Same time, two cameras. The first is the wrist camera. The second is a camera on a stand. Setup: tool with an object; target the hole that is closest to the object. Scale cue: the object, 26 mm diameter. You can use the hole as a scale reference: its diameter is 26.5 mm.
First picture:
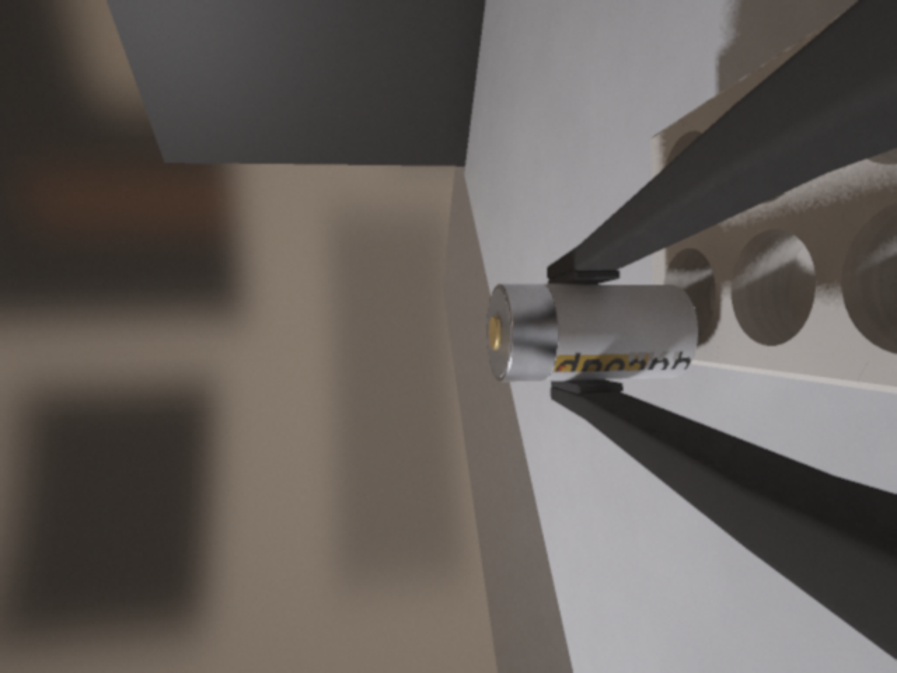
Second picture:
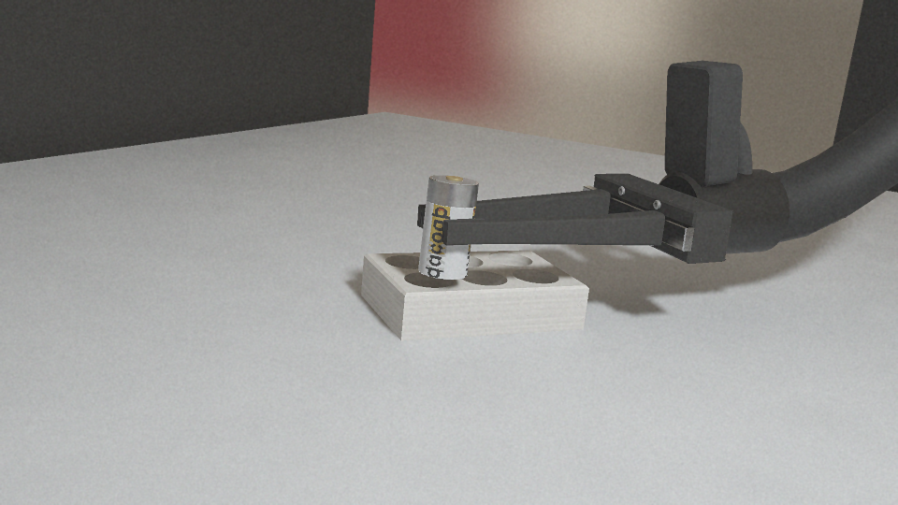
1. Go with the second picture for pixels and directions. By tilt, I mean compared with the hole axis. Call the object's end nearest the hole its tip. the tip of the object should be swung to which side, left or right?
right
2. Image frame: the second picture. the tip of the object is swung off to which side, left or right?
left
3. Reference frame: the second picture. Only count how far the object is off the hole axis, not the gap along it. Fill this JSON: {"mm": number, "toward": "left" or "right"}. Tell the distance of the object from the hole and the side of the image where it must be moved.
{"mm": 7, "toward": "left"}
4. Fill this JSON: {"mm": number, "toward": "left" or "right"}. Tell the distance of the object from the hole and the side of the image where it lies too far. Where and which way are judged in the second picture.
{"mm": 7, "toward": "right"}
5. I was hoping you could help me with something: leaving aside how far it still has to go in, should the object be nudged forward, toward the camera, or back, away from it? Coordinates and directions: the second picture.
back
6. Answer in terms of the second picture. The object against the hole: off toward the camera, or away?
toward the camera
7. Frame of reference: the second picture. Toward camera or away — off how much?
8 mm toward the camera.
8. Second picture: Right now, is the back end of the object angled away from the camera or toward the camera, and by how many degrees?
Away from the camera, 2 degrees
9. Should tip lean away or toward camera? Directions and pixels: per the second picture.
away
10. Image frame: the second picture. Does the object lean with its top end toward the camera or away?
away
